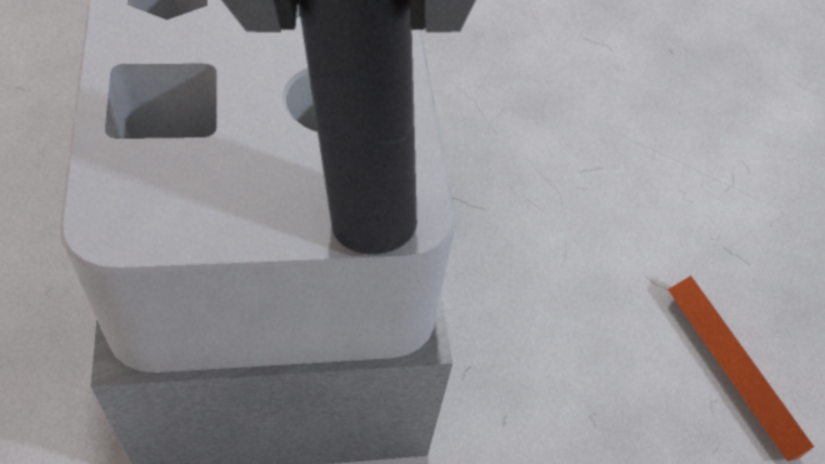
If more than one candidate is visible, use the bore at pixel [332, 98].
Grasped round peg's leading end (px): [374, 222]
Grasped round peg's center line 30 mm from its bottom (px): [360, 66]
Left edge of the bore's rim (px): [286, 95]
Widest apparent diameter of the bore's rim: 93 px
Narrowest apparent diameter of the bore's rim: 65 px
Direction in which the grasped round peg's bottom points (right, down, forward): [0.00, 0.59, 0.81]
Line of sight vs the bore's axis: 47.1°
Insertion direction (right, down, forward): [-0.11, 0.52, 0.85]
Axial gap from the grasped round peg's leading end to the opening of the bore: 1.2 mm
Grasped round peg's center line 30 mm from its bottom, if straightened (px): [385, 80]
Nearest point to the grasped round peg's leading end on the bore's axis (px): [332, 93]
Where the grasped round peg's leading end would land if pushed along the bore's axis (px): [374, 226]

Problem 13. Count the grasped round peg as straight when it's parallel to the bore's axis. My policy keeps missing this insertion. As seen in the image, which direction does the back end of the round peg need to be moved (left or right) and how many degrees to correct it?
Right, 6.4 degrees

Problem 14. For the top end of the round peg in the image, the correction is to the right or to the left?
right

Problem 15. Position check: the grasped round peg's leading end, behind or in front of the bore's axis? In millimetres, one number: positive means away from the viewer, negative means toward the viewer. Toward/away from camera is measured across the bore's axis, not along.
-29.5

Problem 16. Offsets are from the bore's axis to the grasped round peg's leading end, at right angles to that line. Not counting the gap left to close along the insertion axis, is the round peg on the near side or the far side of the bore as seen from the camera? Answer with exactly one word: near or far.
near

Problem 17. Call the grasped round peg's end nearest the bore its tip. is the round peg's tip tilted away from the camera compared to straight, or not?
no

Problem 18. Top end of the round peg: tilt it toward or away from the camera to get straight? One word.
toward

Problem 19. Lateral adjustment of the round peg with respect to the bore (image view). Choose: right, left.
Left

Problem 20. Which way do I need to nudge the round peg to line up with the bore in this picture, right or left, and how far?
Left, 8.0 mm
